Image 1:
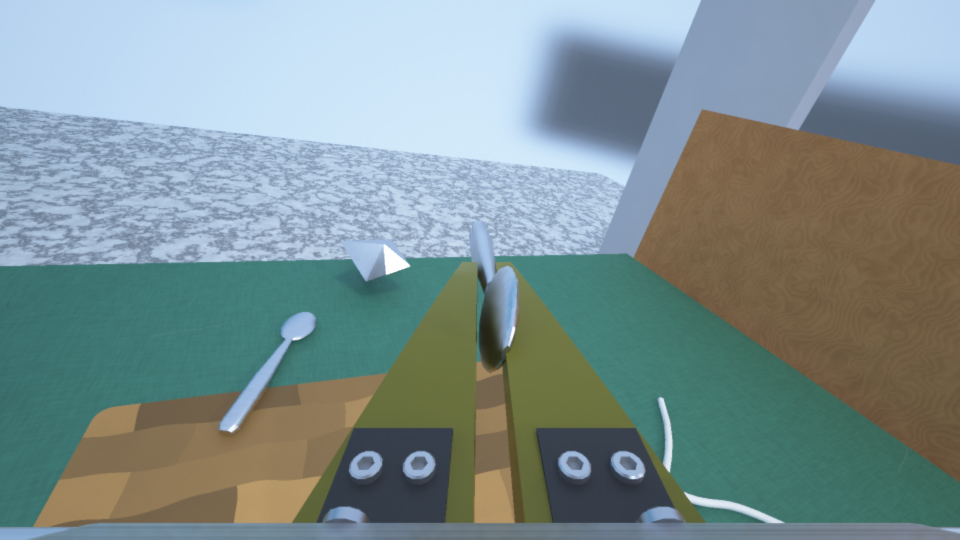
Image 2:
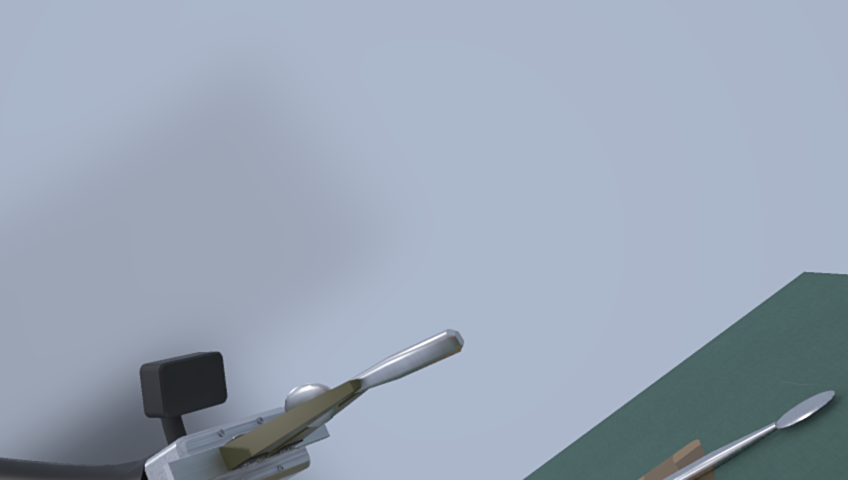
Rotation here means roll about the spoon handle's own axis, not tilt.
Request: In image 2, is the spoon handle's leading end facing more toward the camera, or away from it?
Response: Toward
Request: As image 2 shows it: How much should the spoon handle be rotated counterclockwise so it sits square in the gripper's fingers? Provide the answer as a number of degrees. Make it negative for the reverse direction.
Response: -19
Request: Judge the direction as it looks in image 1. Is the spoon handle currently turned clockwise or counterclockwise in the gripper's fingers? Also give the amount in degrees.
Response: Clockwise, 19 degrees
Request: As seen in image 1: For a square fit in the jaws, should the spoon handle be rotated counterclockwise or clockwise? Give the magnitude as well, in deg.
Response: Counterclockwise, 19 degrees
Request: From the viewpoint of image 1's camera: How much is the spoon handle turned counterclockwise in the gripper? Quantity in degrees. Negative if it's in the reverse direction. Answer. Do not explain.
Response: -19
